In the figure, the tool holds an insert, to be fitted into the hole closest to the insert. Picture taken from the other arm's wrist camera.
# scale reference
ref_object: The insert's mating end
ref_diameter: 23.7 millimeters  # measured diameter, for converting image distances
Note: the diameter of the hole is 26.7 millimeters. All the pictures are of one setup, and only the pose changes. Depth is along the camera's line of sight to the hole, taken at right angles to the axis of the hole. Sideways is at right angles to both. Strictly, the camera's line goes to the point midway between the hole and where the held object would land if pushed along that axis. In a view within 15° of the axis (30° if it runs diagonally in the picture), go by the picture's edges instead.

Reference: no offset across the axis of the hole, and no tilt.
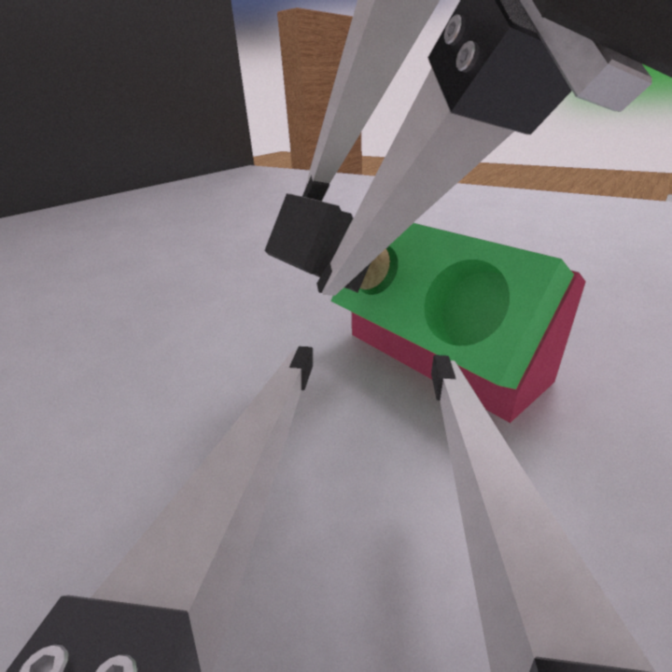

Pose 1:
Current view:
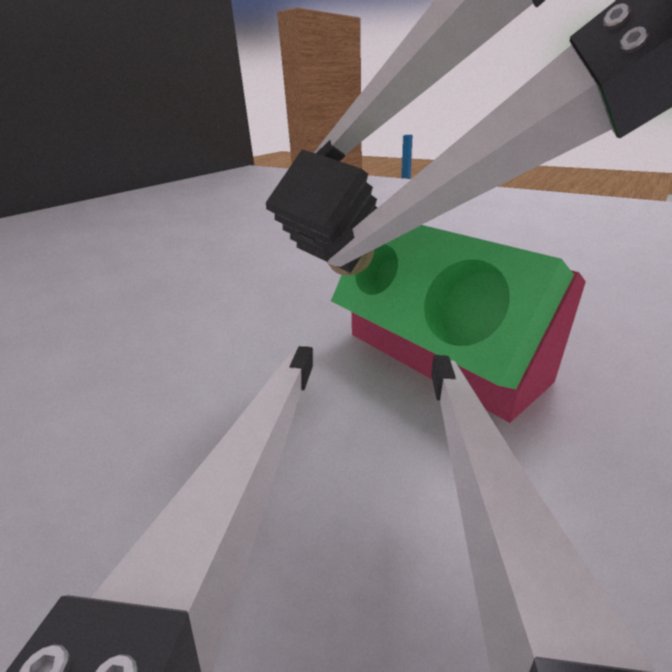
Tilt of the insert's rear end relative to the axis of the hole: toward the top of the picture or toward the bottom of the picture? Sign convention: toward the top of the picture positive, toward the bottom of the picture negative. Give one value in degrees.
17.8
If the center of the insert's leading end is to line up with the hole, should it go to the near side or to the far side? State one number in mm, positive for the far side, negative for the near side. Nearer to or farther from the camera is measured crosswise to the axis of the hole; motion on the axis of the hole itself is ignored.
-5.5
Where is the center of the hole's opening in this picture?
(375, 269)
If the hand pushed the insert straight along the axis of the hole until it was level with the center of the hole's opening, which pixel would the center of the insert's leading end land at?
(369, 263)
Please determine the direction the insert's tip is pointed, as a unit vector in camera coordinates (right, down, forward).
[0.31, 0.31, 0.90]

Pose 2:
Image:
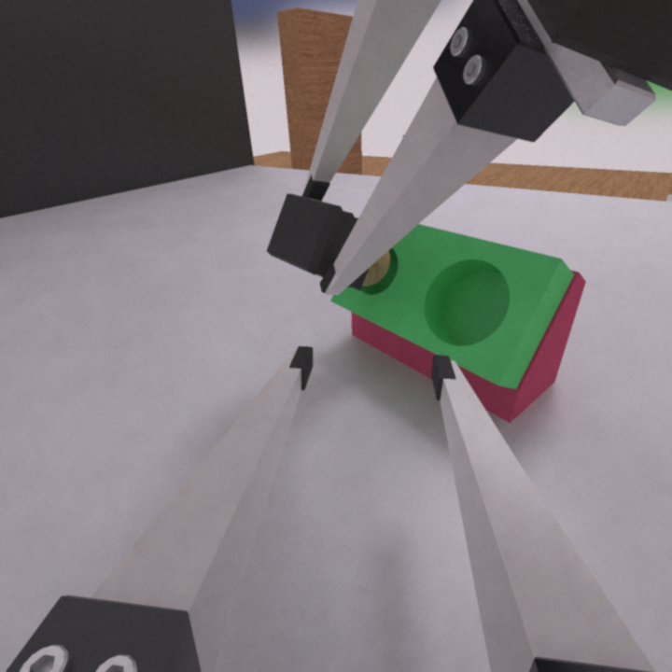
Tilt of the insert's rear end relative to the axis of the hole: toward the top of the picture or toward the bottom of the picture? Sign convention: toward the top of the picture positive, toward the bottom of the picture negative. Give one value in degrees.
-1.6
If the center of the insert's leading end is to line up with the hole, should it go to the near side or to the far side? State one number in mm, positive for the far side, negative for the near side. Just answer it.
-1.7
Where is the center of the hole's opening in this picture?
(375, 269)
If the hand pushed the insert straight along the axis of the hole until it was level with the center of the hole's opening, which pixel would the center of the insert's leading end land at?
(374, 265)
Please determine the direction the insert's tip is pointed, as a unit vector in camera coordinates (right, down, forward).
[0.65, 0.13, 0.75]
